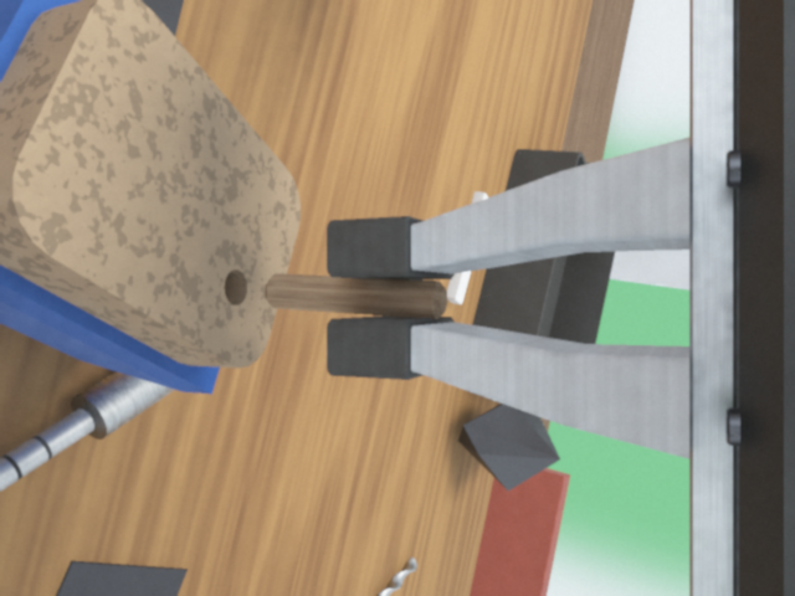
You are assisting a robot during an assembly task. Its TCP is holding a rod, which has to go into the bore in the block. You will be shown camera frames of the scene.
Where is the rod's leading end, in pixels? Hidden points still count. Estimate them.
(271, 290)
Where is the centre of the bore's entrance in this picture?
(236, 287)
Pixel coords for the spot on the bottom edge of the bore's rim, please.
(236, 305)
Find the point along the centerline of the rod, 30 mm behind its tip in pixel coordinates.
(417, 299)
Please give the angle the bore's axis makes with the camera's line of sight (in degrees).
52°
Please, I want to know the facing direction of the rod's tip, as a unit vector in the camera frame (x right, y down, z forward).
[-0.94, -0.05, 0.34]
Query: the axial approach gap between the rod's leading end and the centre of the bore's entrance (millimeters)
8.6 mm
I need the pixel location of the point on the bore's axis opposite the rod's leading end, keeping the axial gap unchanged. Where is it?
(272, 287)
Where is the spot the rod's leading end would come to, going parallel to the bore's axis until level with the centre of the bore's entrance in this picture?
(235, 290)
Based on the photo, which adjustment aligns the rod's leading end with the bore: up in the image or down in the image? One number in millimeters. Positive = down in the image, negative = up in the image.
-0.7
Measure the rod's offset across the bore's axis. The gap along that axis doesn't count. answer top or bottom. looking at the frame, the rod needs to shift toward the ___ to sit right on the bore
top
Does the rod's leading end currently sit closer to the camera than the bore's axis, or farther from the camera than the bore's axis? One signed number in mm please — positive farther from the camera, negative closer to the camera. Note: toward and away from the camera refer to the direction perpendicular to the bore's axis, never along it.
-0.3
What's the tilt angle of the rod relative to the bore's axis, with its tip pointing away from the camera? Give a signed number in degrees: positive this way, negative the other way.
-4
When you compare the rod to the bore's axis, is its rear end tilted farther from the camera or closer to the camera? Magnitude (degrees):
Farther, 4°
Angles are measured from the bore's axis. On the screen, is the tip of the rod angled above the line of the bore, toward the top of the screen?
Yes
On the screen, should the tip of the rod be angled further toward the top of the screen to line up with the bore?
No
